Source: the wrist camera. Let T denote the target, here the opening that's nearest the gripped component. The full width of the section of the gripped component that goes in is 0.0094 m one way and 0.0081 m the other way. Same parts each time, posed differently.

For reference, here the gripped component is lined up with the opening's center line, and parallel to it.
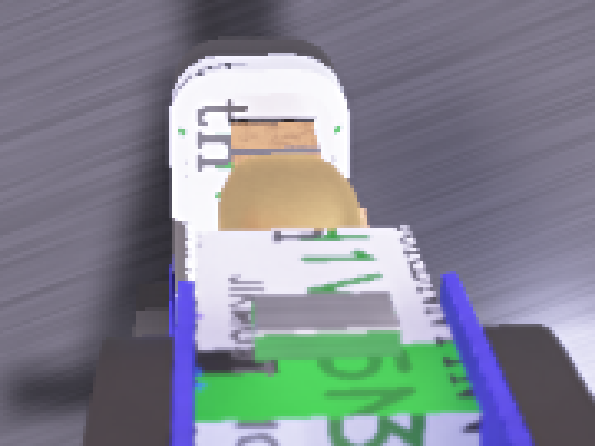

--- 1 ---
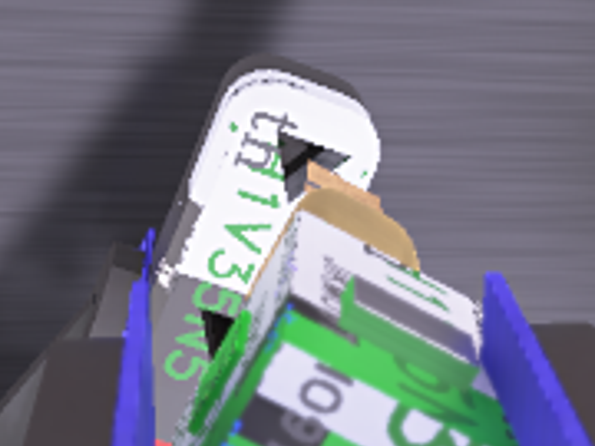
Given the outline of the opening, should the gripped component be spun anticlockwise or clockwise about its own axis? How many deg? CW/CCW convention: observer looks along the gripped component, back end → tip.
anticlockwise, 6.4°
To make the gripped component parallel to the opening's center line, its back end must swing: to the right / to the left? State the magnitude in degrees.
right, 4.9°
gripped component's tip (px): (333, 197)
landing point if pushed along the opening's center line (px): (323, 160)
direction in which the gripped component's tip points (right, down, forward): [0.04, -0.22, 0.97]
